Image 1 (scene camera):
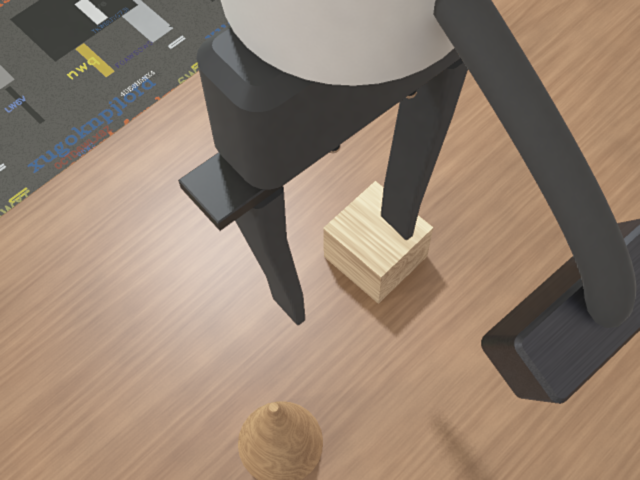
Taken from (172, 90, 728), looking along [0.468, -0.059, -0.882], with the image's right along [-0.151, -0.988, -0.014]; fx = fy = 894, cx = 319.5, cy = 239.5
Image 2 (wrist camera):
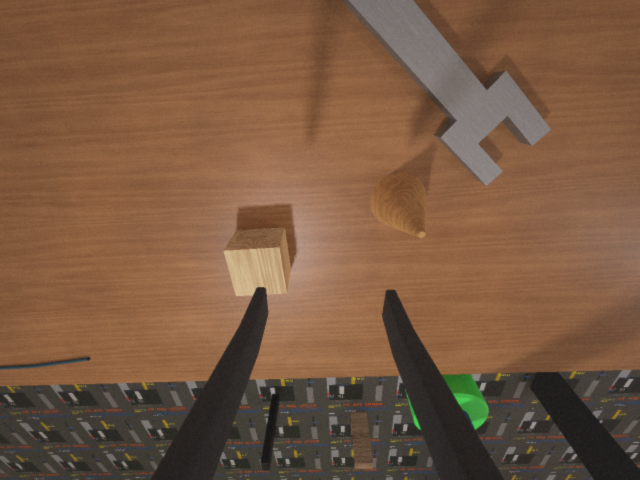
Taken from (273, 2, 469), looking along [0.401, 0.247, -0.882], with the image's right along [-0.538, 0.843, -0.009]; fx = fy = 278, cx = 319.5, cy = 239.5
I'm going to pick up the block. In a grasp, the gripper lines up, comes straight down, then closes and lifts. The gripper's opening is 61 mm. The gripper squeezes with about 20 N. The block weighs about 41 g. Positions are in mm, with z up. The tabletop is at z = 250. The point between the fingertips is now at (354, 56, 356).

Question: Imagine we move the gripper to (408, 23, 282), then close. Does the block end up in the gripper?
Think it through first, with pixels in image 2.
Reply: Open fingertips: (216, 266) and (291, 268)
Their height above the table: 32 mm
Way in: clear.
The fingers overlap it by 4 mm from their tips.
Width at the pads: 44 mm
Once gripped, the pads press on it head-on.
Weight: about 41 g
Center of mass: (260, 261), 3 mm horizontally from the middle of where it's gripped
The pads can hold that.
Answer: Yes

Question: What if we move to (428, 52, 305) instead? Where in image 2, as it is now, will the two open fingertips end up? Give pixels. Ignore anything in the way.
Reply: (230, 317) and (308, 318)

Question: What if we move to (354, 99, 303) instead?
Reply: (333, 278) and (416, 280)
